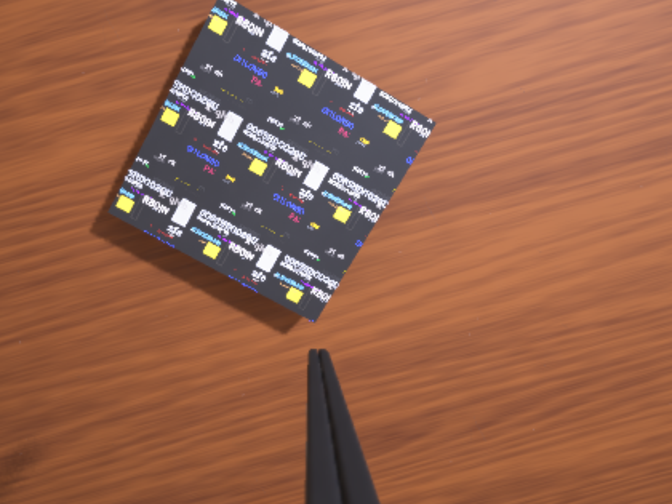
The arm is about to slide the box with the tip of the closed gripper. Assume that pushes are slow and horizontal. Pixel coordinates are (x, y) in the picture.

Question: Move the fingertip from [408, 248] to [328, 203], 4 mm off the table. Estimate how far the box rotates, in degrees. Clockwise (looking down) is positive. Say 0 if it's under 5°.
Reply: 0
